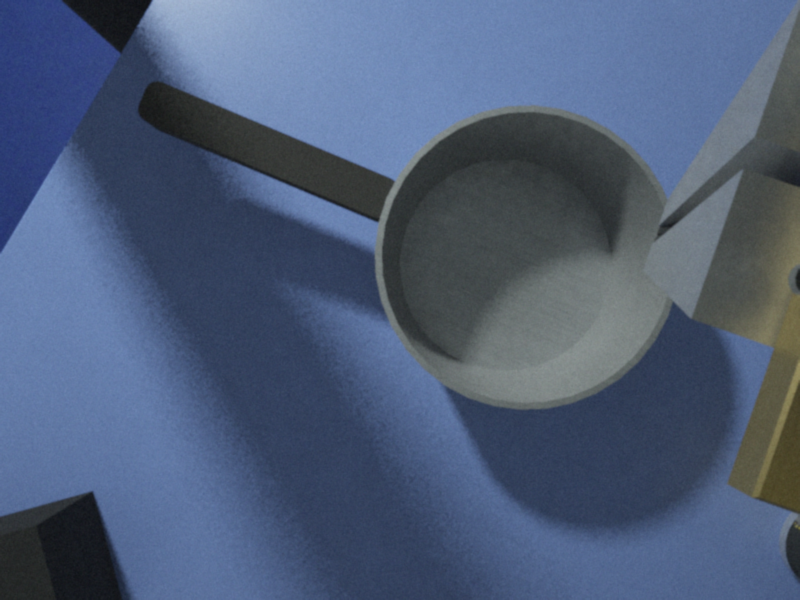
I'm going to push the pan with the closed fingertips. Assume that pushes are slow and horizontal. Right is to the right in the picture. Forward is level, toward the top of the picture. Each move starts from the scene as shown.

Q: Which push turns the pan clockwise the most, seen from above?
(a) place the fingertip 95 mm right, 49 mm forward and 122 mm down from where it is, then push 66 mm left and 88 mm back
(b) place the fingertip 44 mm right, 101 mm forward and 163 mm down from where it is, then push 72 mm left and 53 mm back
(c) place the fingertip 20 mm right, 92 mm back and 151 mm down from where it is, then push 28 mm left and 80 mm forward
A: (a)

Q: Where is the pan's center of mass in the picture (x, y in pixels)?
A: [496, 256]

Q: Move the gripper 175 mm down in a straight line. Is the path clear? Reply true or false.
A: false
